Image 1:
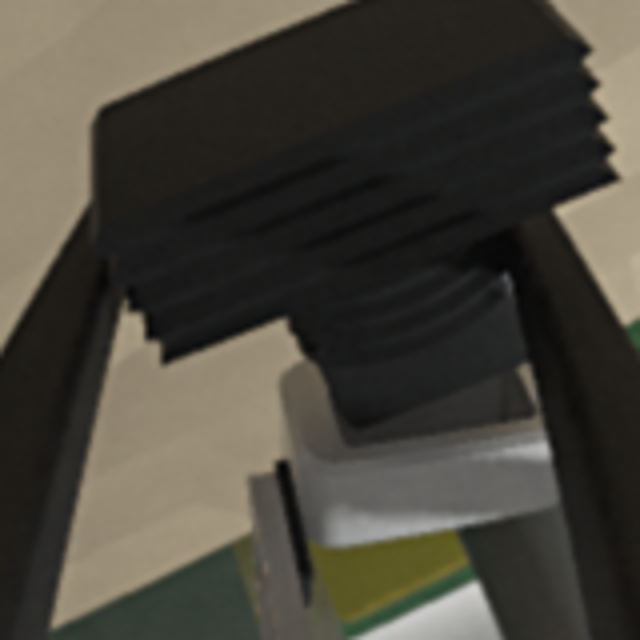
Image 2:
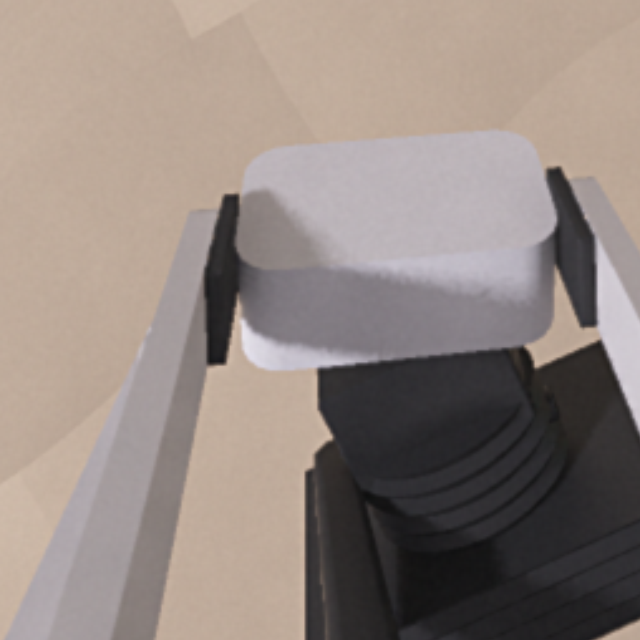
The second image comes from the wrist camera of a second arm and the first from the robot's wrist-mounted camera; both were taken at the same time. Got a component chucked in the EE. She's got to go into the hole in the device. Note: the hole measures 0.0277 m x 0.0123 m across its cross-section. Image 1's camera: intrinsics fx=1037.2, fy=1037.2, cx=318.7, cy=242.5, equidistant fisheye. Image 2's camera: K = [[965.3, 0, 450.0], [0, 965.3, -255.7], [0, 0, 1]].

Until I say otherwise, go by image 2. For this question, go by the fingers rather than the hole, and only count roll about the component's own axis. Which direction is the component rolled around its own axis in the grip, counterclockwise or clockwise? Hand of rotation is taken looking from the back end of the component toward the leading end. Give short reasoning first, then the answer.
Across its leading end, its midline runs from x=317, y=369 to x=485, y=295
Square in the fingers, that would run from x=319, y=383 to x=480, y=283
So it's rolled about 11° counterclockwise
So: counterclockwise
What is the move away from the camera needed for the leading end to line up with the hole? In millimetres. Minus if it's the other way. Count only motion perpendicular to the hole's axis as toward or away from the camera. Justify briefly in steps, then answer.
Image 2: leading end at x=401, y=332, hole at x=400, y=304
Image 1: leading end at x=433, y=371, hole at x=433, y=402
Let g be the gap along the axis, d the offset away from image 2's camera, and s the offset to the right in image 2
s ≈ 0.1 mm
In image 2 it looks 3.3 mm out along the axis: 0.72 g - 0.69 d = 3.3
In image 1 it looks 4.1 mm out along the axis: 0.72 g + 0.63 d - 0.28 s = 4.1
Solving: g = 5.2 mm, d = 0.6 mm
So: -0.6
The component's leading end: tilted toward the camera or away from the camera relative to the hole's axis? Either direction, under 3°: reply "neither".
neither
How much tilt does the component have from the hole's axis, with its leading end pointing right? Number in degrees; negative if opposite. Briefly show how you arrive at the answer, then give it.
Leading end at x=401, y=332
30 mm back along its center line: x=477, y=483
If it were straight, that would be at x=404, y=502
The difference has a component of 72.8 px right
At about 6.9 px/mm, that's 72.8 / 6.9 = 10.6 mm
Its back end leans asin(10.6 / 30) = 21° that way, so its leading end points left
So: -21
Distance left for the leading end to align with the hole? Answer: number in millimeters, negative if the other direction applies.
0.1
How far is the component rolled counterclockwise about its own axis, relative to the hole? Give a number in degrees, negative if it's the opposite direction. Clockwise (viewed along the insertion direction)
-2
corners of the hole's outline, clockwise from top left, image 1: x=325, y=386, x=511, y=359, x=542, y=417, x=344, y=449
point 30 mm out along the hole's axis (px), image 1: x=451, y=220
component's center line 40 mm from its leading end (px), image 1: x=336, y=136
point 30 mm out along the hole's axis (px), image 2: x=403, y=478
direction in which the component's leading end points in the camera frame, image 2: [-0.35, -0.90, -0.27]
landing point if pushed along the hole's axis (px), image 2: x=401, y=300
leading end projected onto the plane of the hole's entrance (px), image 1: x=430, y=399
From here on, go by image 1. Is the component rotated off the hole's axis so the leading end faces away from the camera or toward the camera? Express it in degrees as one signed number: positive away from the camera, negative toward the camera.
8
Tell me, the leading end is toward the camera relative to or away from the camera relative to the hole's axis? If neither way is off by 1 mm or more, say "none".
none
